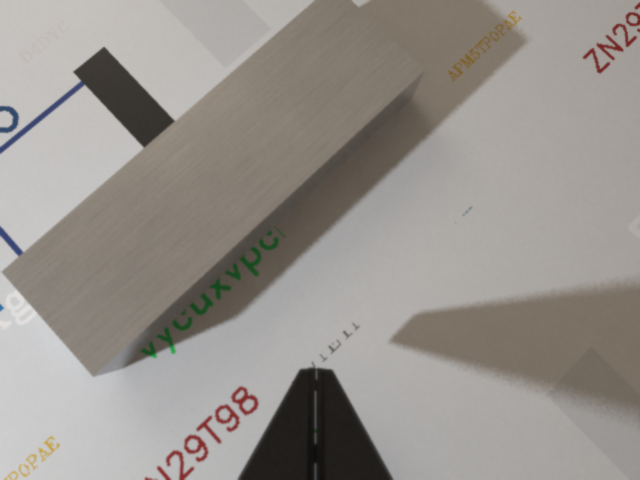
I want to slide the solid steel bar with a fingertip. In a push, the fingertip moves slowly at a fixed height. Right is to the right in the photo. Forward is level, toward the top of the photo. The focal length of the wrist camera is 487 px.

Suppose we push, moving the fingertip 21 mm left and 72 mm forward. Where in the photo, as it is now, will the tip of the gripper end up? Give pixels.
(247, 130)

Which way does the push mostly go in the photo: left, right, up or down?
up

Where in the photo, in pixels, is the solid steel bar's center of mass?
(227, 176)

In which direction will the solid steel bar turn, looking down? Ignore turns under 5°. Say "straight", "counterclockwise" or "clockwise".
counterclockwise
